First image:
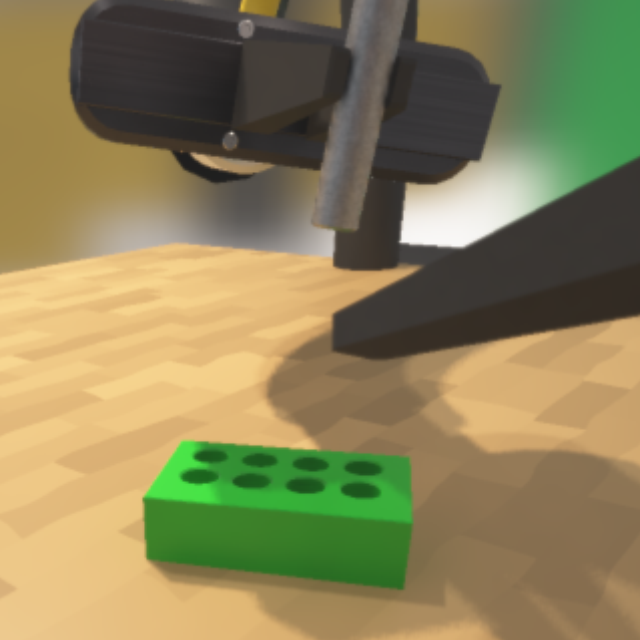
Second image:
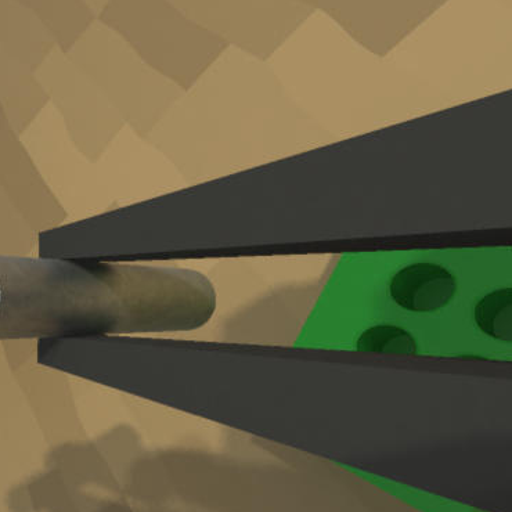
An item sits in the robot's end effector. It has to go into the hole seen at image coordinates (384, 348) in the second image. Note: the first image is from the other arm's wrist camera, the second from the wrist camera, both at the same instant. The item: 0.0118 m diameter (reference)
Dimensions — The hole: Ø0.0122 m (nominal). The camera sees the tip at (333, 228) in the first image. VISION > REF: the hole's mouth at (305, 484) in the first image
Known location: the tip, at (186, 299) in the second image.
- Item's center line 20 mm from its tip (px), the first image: (351, 140)
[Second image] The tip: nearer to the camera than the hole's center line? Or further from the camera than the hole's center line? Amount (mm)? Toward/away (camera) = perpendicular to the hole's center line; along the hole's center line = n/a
9.8 mm further
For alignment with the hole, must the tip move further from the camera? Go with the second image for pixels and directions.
No
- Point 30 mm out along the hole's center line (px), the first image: (310, 392)
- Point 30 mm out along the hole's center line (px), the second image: (340, 333)
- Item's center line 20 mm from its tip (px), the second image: (124, 298)
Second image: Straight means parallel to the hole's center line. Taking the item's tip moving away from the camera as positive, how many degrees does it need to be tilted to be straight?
-2.9°
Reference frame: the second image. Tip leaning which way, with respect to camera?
Away from the camera.
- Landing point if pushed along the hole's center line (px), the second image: (335, 345)
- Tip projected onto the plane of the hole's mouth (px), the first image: (314, 498)
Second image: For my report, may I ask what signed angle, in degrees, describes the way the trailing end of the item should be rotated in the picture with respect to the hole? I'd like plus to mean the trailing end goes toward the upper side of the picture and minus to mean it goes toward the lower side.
+8.5°
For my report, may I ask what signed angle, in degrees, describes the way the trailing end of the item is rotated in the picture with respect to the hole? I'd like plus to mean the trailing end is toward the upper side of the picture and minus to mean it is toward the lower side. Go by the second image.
-8.5°
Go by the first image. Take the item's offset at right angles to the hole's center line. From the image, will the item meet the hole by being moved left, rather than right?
Yes
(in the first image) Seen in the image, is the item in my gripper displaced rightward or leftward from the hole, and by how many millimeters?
Rightward, 3.2 mm
